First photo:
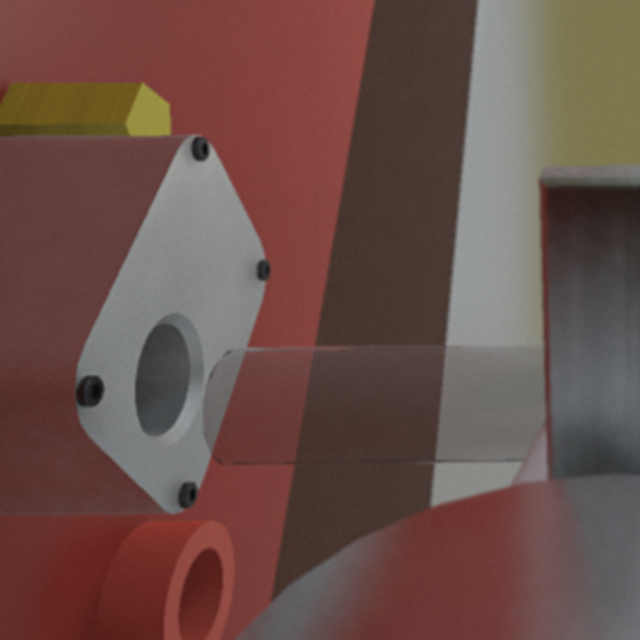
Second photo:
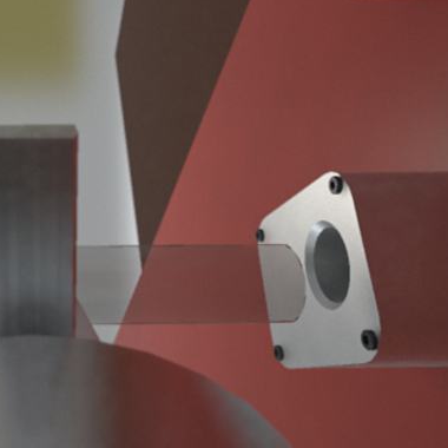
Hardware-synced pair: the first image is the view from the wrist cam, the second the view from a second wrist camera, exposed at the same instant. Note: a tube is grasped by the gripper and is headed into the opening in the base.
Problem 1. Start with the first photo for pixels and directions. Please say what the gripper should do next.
Shift the tube 5 mm up in the image and 11 mm away from the camera. Then push it straight in.
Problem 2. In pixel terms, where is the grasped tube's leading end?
(227, 405)
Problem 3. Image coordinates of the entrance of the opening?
(172, 379)
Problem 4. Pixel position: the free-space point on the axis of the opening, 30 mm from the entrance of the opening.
(319, 377)
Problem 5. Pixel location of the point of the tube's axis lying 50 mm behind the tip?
(490, 403)
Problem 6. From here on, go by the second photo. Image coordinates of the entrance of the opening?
(325, 264)
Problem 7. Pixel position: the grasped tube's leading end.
(289, 282)
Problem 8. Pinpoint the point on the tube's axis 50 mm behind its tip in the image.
(113, 284)
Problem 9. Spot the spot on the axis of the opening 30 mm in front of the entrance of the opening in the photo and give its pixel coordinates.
(227, 265)
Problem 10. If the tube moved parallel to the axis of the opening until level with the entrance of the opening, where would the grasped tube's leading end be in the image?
(347, 282)
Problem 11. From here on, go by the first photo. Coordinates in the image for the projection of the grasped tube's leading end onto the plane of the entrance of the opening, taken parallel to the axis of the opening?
(139, 406)
